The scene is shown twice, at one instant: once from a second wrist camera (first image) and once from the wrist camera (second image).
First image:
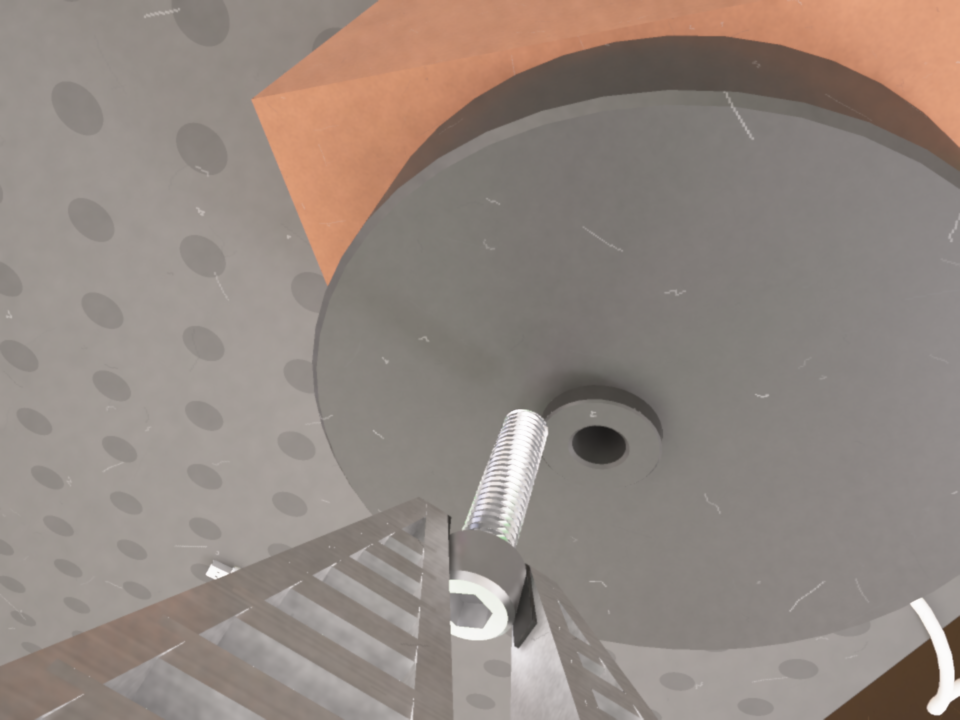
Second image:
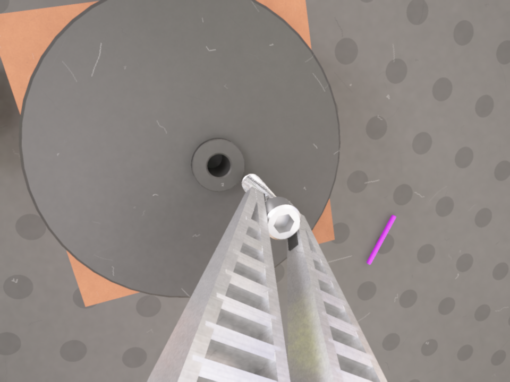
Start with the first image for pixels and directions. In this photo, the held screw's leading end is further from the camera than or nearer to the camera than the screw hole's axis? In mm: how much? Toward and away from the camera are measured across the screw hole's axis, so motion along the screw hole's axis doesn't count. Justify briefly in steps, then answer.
The first image: tip at (525, 427), screw hole at (598, 447)
The second image: tip at (250, 182), screw hole at (219, 166)
Let g be the gap along the axis, d the offset away from the first image's camera, and s the offset to the right in the first image
s ≈ -13.0 mm
In the first image it looks -2.0 mm out along the axis: 0.7 g + 0.71 d + 0.05 s = -2.0
In the second image it looks 13.6 mm out along the axis: 0.23 g - 0.68 d - 0.7 s = 13.6
Solving: g = 3.6 mm, d = -5.4 mm
=> Nearer, 5.4 mm
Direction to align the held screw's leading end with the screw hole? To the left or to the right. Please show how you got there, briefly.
Tip at (525, 427), screw hole at (598, 447)
Gap along the axis ≈ 3.7 mm
Pushed straight in, it lands at (528, 412)
Its miss has a component of 74.4 px to the left
Scale that way ≈ 5.73 px/mm
Offset = 74.4 / 5.73 = 13.0 mm
=> Right
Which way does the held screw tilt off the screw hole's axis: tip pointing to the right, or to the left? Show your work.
Tip at (525, 427)
30 mm back along its center line: (484, 553)
If it were straight, that would be at (493, 572)
The difference has a component of 11.0 px to the left
At about 7.22 px/mm, that's 11.0 / 7.22 = 1.5 mm
Its rear end leans asin(1.5 / 30) = 3° that way, so its tip points to the right
=> Right
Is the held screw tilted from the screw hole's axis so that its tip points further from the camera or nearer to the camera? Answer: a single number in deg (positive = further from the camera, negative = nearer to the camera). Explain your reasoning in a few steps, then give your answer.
Tip at (525, 427)
30 mm back along its center line: (484, 553)
If it were straight, that would be at (493, 572)
The difference has a component of 15.7 px nearer to the camera
At about 4.36 px/mm, that's 15.7 / 4.36 = 3.6 mm
Its rear end leans asin(3.6 / 30) = 7° that way, so its tip points further from the camera
=> 7
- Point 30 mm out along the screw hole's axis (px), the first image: (583, 591)
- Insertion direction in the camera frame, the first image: [0.20, -0.62, 0.76]
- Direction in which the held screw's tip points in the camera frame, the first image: [0.24, -0.51, 0.83]
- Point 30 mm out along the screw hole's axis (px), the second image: (232, 181)
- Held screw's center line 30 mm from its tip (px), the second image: (274, 211)
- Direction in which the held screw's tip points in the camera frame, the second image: [-0.27, -0.36, 0.89]
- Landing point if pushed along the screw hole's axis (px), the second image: (248, 180)
